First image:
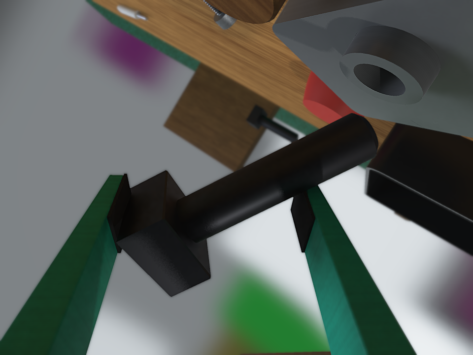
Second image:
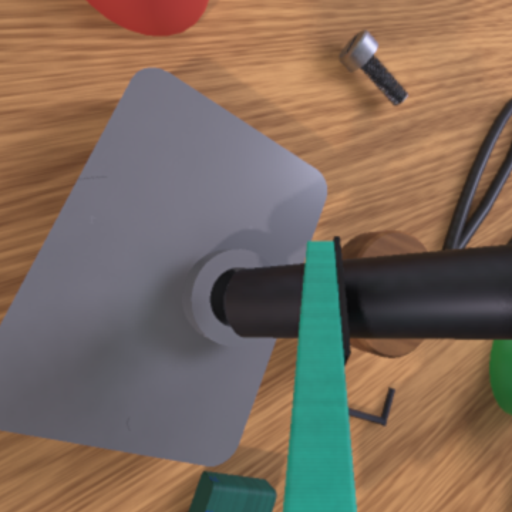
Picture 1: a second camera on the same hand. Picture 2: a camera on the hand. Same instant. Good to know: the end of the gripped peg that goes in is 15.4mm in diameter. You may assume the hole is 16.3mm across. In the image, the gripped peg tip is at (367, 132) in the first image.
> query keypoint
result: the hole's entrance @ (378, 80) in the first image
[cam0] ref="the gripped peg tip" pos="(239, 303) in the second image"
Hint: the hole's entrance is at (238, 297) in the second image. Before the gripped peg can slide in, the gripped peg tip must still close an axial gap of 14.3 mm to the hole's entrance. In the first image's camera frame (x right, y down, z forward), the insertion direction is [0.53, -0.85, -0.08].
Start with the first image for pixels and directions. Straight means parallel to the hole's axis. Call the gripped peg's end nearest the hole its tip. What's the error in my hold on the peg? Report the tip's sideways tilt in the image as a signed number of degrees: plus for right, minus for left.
31°
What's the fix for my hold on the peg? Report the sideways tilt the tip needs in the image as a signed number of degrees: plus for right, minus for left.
-31°
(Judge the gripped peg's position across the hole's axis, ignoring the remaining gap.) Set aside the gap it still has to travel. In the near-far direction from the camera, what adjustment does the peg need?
Move it nearer the camera.
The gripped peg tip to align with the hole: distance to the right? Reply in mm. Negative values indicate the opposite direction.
-5.7
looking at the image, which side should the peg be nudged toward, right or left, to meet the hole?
left
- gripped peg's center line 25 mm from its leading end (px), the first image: (293, 169)
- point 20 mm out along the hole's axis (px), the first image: (341, 137)
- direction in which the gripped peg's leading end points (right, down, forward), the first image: [0.89, -0.44, -0.09]
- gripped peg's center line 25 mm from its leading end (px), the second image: (342, 298)
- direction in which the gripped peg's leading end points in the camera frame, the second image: [-0.87, 0.11, 0.47]
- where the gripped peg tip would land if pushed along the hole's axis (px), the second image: (216, 297)
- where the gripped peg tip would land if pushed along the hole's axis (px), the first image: (394, 92)
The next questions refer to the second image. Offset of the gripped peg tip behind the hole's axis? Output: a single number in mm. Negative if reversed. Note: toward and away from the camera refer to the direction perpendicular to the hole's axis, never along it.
-6.1
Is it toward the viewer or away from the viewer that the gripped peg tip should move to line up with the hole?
away
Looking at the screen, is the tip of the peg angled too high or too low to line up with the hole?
Too low
